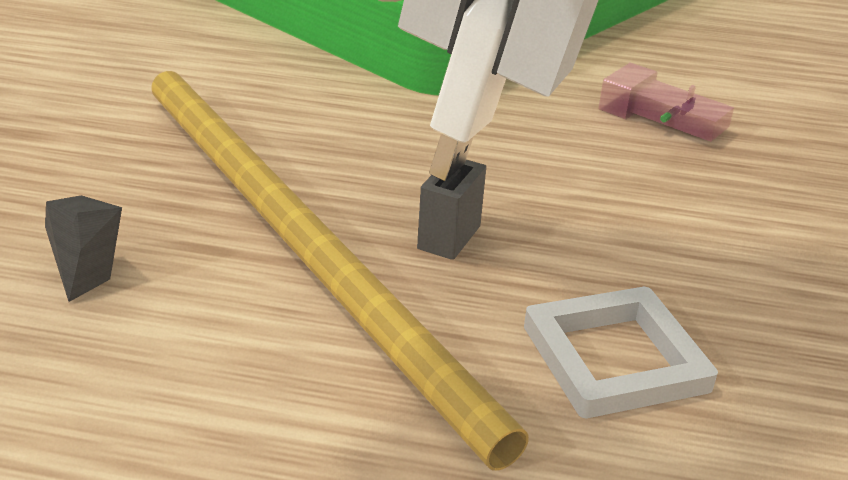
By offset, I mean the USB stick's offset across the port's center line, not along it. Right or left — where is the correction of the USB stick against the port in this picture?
Right
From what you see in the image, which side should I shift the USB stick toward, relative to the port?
The right
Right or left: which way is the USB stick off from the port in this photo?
It's off to the left.
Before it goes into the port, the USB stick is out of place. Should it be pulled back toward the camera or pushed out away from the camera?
Pulled back
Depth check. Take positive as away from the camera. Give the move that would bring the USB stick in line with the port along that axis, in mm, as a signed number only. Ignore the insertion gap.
-0.8
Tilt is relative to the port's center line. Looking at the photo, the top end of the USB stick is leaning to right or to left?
right
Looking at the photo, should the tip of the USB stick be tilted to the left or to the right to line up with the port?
To the right.
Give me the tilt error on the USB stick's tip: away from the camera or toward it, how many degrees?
Toward the camera, 3°
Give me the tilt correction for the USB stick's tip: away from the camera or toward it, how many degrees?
Away from the camera, 3°
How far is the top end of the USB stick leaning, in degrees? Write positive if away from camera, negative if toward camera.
+3°
